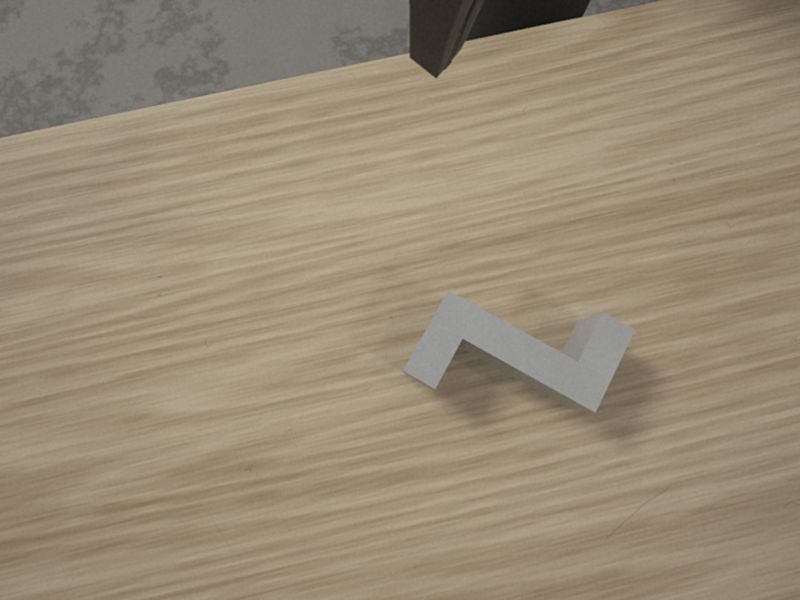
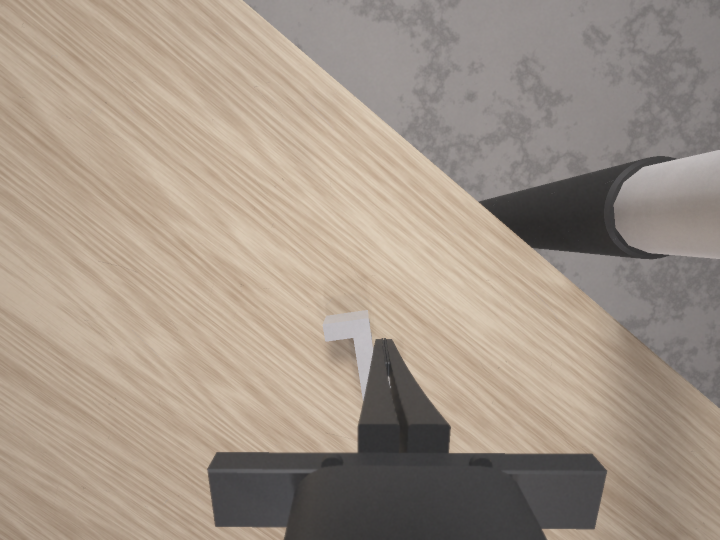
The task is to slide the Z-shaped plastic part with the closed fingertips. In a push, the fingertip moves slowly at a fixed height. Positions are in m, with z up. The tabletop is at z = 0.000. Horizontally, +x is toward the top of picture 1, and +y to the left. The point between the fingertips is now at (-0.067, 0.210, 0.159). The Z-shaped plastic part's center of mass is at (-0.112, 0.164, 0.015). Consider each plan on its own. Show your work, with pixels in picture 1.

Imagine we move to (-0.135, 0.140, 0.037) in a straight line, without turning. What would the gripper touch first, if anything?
Path of the gripper's tip: (434, 56) to (584, 404)
Height above the table: 0.159 m to 0.037 m
Nothing is in the way.
Answer: Nothing

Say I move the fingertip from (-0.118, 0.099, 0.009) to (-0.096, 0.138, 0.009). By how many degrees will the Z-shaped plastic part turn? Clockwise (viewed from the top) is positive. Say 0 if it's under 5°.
Center of mass: (512, 352)
Path: (644, 365) to (560, 319)
Looking along the push, its line passes 0.027 m right of the center of mass.
Pushing on the right turns it counterclockwise.
Answer: -16

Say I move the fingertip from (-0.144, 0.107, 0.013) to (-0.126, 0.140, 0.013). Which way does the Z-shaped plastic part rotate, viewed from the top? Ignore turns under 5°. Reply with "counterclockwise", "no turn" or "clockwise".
Center of mass: (512, 352)
Path: (637, 422) to (563, 381)
The line of the push goes through the center of mass.
That leaves almost no lever to turn it.
Answer: no turn

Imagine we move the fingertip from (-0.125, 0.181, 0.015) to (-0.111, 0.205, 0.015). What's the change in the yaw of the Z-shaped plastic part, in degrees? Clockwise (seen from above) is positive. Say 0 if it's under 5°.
Center of mass: (512, 352)
Path: (476, 380) to (425, 351)
Looking along the push, its line passes 0.020 m left of the center of mass.
Pushing on the left turns it clockwise.
Answer: 9

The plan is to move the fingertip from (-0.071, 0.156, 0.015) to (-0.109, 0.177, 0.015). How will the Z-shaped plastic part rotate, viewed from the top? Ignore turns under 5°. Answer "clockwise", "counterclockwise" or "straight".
Center of mass: (512, 352)
Path: (525, 267) to (483, 344)
Looking along the push, its line passes 0.013 m right of the center of mass.
Pushing on the right turns it counterclockwise.
Answer: counterclockwise

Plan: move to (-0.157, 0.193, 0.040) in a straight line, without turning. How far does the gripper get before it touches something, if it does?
Path of the gripper's tip: (434, 56) to (459, 459)
Height above the table: 0.159 m to 0.040 m
Nothing is in the way.
Answer: All the way

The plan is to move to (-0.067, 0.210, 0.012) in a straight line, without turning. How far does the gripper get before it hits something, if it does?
Path of the gripper's tip: (434, 56) to (413, 262)
Height above the table: 0.159 m to 0.012 m
Nothing is in the way.
Answer: All the way

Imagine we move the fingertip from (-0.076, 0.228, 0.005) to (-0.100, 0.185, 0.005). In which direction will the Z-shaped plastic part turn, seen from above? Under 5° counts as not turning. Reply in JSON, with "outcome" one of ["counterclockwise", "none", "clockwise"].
Center of mass: (512, 352)
Path: (379, 282) to (464, 330)
The line of the push goes through the center of mass.
That leaves almost no lever to turn it.
Answer: {"outcome": "none"}
